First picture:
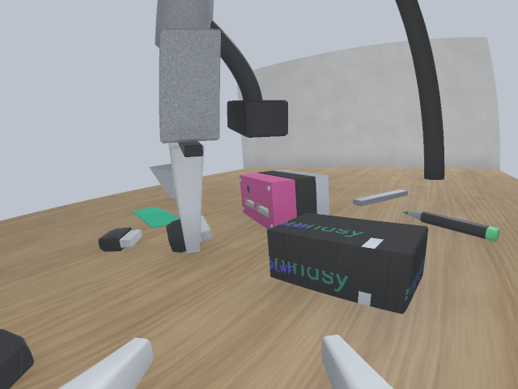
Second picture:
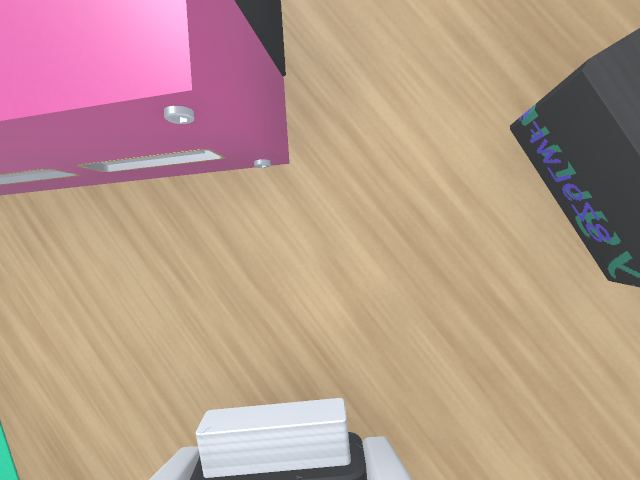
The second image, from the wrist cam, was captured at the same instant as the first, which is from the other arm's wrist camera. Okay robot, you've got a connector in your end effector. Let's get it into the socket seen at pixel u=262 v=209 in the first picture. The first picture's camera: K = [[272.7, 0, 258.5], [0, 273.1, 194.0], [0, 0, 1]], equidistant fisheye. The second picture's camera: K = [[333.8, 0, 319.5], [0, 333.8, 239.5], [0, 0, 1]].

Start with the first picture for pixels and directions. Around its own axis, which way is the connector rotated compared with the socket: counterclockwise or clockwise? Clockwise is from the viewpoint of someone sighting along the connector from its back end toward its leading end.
clockwise
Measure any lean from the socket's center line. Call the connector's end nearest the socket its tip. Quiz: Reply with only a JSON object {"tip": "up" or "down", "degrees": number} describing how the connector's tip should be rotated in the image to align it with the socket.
{"tip": "down", "degrees": 10}
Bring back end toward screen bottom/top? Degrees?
Toward screen top, 10°
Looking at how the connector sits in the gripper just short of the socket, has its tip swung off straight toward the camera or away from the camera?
Its tip has swung 2° toward the camera.
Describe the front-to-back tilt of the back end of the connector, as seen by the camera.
Leaning away from the camera
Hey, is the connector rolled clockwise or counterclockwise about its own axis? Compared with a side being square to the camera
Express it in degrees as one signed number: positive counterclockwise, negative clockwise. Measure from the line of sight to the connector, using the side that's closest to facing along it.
-26
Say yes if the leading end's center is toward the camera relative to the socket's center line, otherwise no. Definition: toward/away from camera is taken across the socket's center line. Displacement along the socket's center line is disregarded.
yes
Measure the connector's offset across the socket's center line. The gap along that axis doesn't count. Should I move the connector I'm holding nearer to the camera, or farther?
I should move it farther.
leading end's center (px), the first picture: [207, 225]
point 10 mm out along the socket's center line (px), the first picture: [252, 211]
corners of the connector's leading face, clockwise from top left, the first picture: [202, 214], [210, 229], [213, 238], [204, 222]
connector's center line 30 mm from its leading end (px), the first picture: [173, 237]
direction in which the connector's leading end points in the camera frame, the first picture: [0.91, -0.30, 0.29]
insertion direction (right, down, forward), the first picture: [0.94, -0.13, 0.32]
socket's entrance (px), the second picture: [151, 161]
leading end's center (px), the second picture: [272, 414]
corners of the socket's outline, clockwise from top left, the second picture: [77, 165], [206, 149], [224, 157], [105, 171]
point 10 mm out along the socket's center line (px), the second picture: [154, 205]
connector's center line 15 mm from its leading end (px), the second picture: [281, 474]
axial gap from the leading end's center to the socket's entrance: 57.5 mm
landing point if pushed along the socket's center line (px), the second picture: [254, 149]
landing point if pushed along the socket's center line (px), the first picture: [272, 215]
